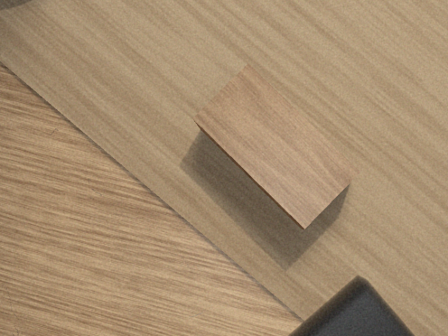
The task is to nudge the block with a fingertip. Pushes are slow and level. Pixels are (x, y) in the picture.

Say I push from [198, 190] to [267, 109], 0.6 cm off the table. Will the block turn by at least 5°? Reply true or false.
true
